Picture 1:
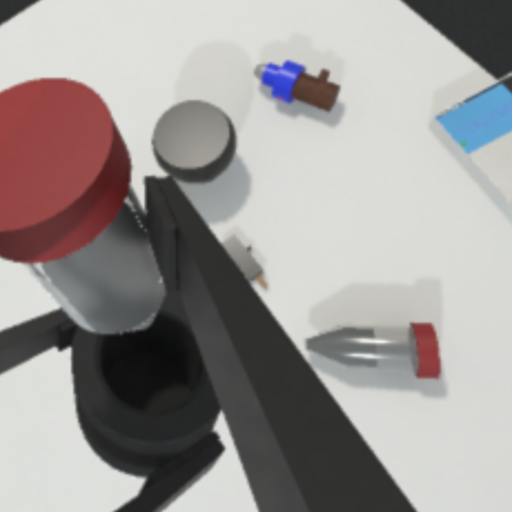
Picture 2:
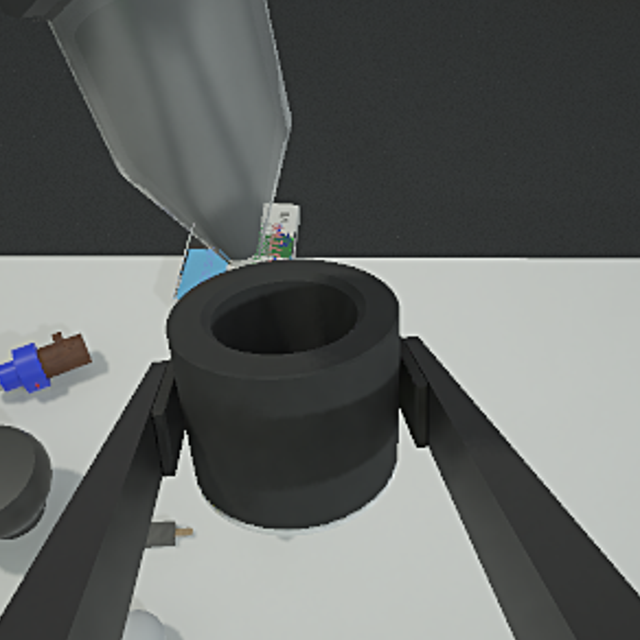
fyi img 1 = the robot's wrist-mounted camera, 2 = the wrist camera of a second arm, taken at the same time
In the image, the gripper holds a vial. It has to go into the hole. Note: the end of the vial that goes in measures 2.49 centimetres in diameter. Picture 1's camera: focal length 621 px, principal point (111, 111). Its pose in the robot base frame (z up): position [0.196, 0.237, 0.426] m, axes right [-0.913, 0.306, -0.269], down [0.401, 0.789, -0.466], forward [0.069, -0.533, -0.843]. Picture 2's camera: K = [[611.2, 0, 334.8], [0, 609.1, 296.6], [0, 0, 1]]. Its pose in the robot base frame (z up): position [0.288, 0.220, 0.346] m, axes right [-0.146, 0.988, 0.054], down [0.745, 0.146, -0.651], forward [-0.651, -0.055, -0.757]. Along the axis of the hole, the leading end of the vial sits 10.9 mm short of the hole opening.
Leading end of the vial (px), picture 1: (141, 316)
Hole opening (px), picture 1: (151, 354)
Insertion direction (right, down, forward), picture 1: [-0.01, 0.68, 0.74]
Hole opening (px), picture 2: (283, 307)
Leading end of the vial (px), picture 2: (243, 253)
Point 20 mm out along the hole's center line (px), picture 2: (273, 199)
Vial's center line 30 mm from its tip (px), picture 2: (186, 85)
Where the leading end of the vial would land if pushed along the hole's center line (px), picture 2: (249, 309)
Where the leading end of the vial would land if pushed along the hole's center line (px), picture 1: (139, 334)

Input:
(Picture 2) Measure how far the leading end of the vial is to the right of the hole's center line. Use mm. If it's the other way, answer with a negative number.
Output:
-6

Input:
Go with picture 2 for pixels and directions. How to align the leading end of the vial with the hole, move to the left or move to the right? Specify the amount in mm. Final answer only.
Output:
Right, 6 mm

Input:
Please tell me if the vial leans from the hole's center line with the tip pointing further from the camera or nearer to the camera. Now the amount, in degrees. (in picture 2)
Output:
Further, 16°
